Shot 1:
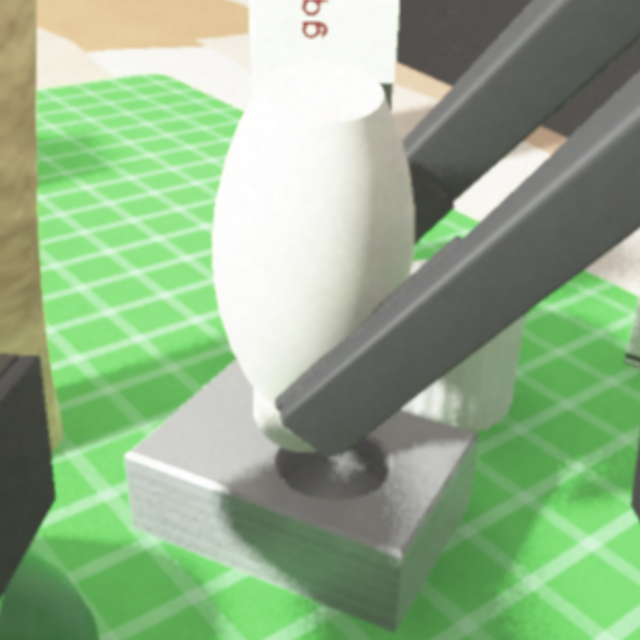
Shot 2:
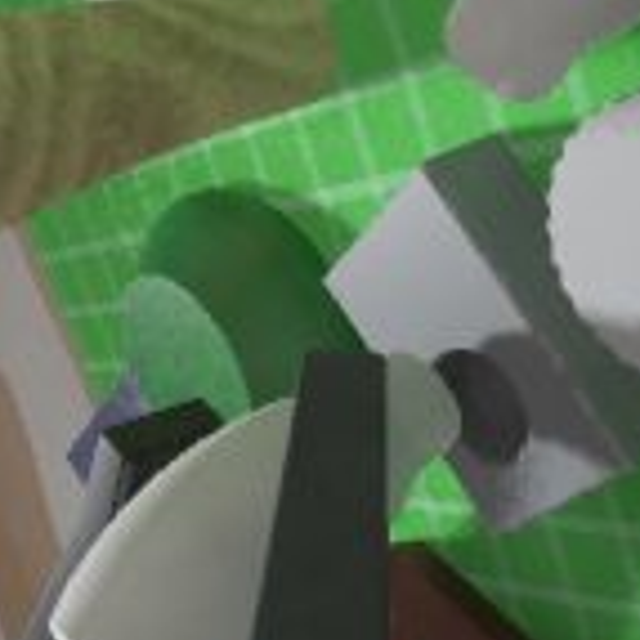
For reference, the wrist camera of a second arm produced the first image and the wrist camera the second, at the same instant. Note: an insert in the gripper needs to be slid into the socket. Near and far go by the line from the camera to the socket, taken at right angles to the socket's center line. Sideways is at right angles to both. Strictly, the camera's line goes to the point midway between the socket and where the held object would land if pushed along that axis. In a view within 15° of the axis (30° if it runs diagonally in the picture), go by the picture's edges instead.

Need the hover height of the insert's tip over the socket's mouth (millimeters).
7.2
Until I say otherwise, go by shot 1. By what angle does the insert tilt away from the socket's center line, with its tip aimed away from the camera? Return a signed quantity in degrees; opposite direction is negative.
12
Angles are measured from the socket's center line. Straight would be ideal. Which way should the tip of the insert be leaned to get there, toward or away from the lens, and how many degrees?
Toward the lens, 12°
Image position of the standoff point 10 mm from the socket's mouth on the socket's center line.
(336, 413)
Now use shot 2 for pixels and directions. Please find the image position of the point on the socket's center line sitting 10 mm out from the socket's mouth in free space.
(431, 436)
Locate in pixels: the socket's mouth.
(476, 408)
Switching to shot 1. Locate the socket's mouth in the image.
(334, 461)
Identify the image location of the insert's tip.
(304, 416)
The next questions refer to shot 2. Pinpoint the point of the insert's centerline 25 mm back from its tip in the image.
(297, 498)
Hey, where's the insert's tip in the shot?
(422, 395)
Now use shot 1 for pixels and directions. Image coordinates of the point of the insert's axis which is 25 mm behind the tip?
(310, 303)
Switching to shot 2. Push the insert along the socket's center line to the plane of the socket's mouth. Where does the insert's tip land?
(455, 375)
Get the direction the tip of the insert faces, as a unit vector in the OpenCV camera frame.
[0.70, -0.56, 0.45]
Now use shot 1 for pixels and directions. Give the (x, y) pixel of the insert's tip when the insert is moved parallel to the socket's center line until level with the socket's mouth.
(303, 450)
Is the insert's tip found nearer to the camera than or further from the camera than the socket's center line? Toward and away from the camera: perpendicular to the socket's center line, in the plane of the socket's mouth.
further
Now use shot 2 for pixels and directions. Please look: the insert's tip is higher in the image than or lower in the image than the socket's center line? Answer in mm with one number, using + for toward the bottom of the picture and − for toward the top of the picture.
-5.9
